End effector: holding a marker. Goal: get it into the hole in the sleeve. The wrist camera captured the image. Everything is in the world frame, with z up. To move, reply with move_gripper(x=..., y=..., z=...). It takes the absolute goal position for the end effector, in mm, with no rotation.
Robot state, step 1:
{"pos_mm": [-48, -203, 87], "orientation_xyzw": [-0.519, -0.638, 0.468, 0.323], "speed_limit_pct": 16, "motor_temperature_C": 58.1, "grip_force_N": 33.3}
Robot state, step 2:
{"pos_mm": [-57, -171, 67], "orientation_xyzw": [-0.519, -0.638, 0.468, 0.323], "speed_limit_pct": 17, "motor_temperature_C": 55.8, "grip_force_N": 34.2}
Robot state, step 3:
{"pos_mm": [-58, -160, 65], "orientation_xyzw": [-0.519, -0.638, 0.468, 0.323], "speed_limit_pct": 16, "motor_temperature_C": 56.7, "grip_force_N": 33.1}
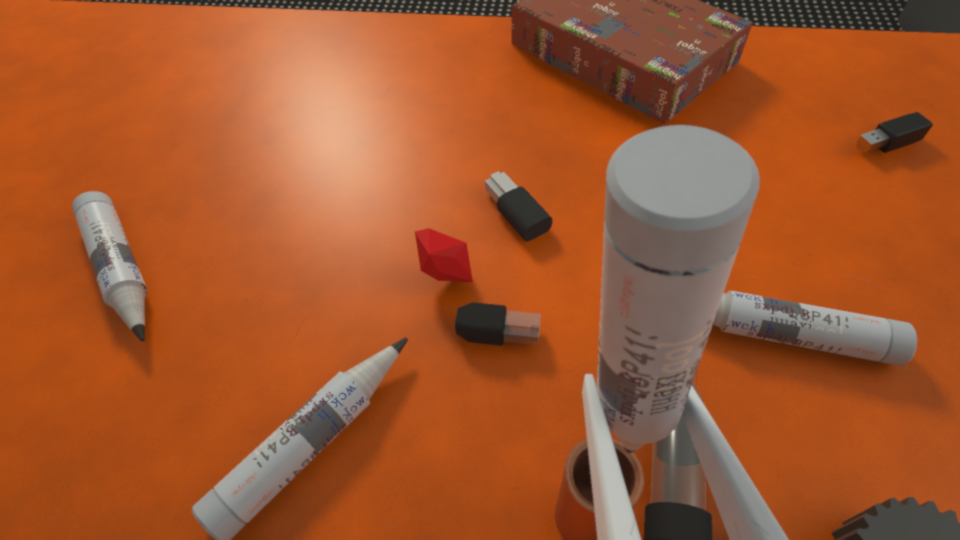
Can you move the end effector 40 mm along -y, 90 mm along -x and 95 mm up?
move_gripper(x=-148, y=-200, z=160)

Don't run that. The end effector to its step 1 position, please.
move_gripper(x=-48, y=-203, z=87)
